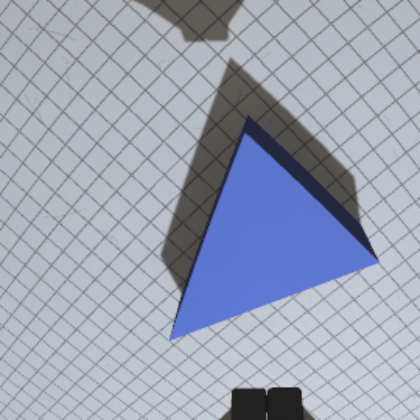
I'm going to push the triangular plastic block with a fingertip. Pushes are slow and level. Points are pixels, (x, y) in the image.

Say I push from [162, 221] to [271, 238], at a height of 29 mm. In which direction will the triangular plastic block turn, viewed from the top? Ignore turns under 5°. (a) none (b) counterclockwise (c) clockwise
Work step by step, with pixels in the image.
In the image, it goes mostly right.
The center of mass is at [262, 231]. Projected to the push's height, it's at [262, 236].
The push's line passes through the center of mass.
Pushing right, through the center of mass, slides it with almost no turn.
Answer: a
